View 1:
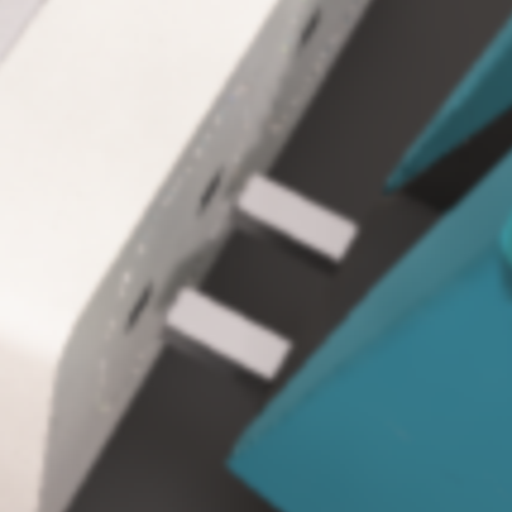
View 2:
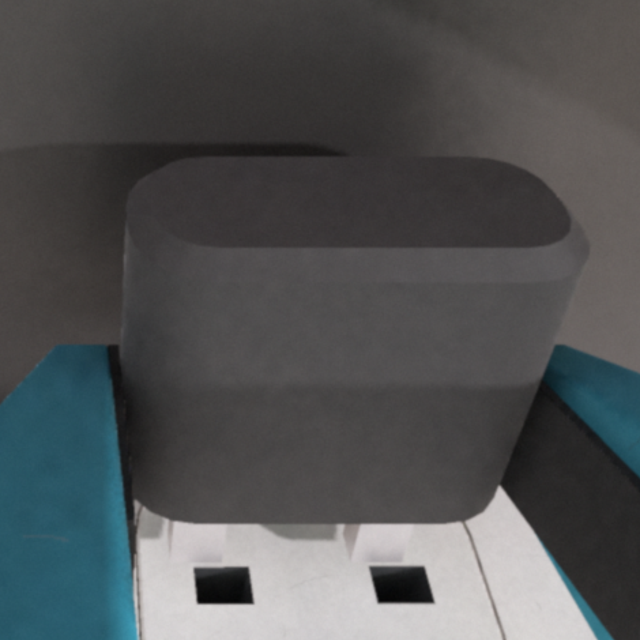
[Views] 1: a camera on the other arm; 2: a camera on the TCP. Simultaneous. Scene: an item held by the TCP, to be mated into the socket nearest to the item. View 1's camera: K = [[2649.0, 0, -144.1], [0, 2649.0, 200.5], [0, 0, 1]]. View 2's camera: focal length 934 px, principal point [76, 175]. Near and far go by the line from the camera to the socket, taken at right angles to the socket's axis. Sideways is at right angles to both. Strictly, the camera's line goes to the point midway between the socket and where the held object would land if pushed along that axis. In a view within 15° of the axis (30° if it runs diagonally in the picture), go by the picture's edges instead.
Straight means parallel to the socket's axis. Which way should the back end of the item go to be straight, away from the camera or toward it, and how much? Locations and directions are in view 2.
Toward the camera, 7 degrees.
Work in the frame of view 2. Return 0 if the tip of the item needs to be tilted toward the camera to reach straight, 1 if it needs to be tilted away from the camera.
1
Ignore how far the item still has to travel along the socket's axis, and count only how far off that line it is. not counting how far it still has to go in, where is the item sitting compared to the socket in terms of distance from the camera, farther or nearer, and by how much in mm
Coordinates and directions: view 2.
farther, 1.2 mm
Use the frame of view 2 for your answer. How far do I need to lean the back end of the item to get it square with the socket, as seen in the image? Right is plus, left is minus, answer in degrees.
3°
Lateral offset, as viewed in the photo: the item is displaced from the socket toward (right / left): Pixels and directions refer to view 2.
Left
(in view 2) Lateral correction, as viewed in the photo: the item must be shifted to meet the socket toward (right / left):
Right
